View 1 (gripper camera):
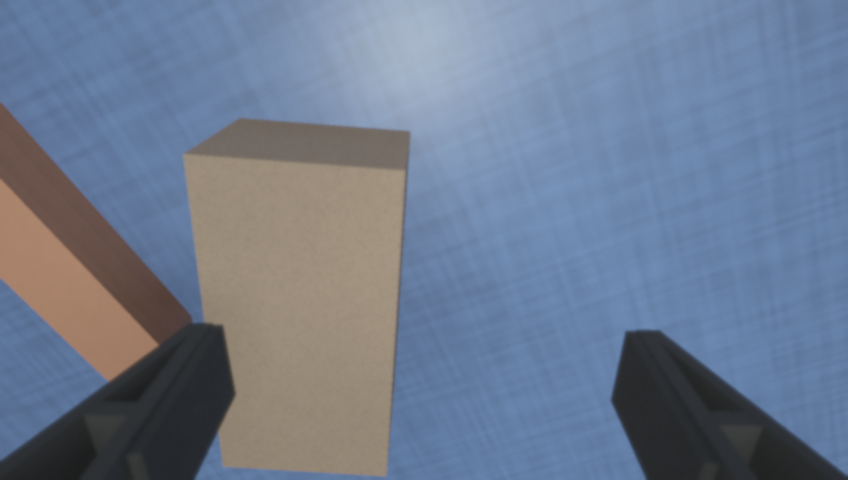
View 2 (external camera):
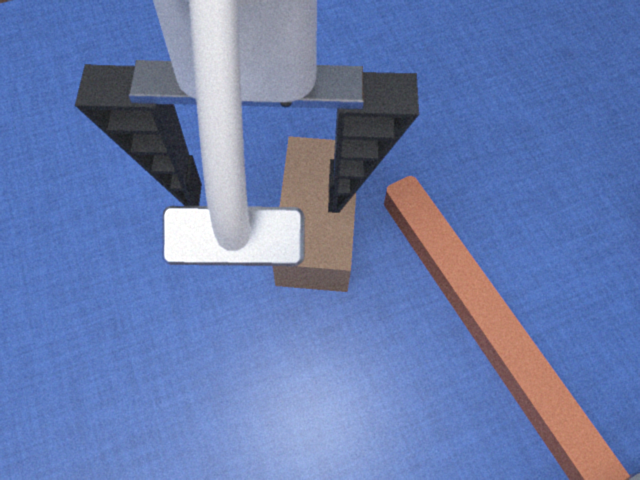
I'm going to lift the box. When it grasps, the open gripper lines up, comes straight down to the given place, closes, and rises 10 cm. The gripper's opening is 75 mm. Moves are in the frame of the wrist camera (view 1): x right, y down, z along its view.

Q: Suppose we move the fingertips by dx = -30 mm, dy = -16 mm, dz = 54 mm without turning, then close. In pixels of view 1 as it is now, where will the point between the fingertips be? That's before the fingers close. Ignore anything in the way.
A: [323, 265]

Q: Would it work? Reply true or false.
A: true
